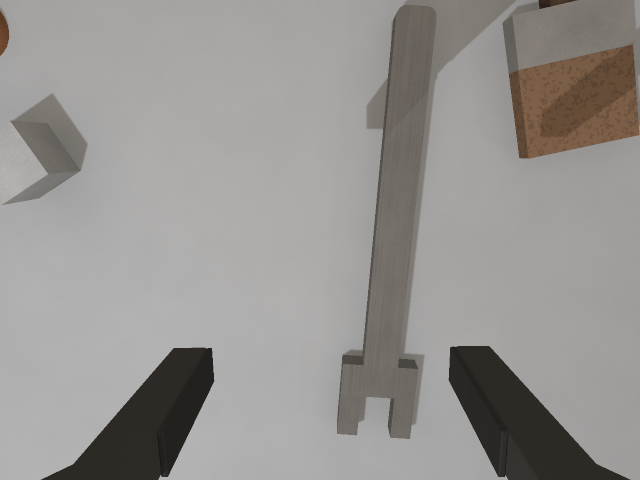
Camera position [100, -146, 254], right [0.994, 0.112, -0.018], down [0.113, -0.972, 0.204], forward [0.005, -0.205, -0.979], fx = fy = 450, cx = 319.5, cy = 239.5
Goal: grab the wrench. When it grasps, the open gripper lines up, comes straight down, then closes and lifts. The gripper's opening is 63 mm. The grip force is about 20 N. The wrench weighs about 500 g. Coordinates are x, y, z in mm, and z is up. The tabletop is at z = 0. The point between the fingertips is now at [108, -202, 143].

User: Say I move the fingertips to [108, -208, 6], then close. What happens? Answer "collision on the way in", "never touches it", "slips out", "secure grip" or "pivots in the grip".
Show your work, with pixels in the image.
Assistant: Open fingertips: [272, 260] and [383, 259]
Their height above the table: 6 mm
Way in: a finger hits the wrench at [385, 270].
Answer: collision on the way in

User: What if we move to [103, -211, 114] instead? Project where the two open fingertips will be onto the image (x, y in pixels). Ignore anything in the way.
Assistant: [220, 345] and [408, 344]

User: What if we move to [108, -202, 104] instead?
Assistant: [241, 312] and [419, 310]

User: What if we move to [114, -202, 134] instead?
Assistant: [243, 352] and [463, 351]

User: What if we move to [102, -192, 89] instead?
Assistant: [234, 272] and [400, 271]

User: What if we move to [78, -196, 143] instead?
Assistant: [102, 330] and [340, 328]

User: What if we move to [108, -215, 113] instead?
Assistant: [233, 356] and [419, 355]

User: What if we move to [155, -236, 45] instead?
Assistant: [352, 344] and [479, 343]

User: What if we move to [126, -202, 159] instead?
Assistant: [273, 405] and [545, 404]
